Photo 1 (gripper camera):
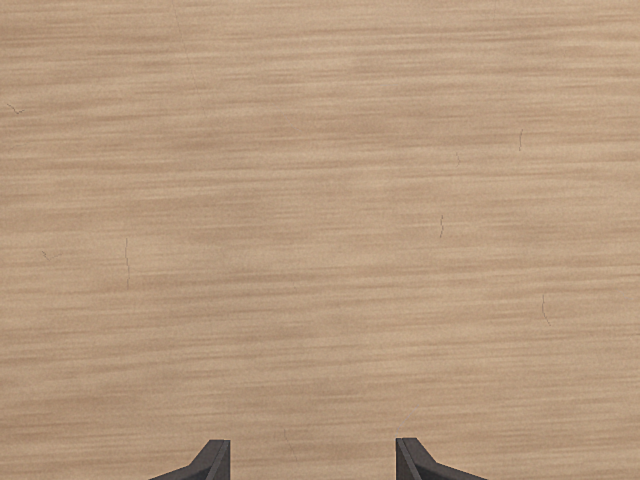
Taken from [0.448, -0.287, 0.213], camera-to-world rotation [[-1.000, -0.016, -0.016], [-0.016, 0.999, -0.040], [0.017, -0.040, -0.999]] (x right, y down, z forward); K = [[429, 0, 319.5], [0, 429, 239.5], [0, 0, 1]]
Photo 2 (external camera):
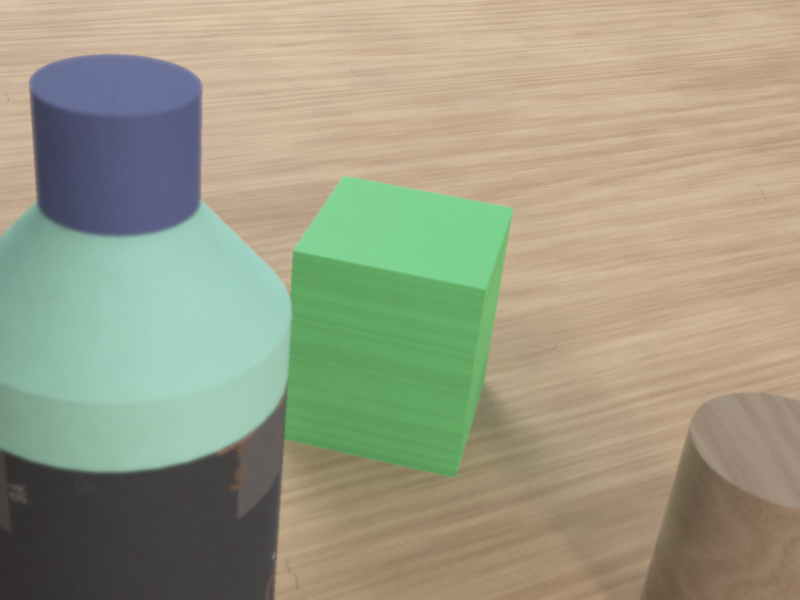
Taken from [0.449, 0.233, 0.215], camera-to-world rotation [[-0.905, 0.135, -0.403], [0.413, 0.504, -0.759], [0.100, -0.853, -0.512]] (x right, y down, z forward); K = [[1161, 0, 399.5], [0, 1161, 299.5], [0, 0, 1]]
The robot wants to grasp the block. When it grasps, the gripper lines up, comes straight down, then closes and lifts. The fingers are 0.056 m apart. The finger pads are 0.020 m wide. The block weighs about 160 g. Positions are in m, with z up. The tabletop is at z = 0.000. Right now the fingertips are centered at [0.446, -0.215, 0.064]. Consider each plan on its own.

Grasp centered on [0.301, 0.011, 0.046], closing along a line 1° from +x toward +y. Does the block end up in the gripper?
No.

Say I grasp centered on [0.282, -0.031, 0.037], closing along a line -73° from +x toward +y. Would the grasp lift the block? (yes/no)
no
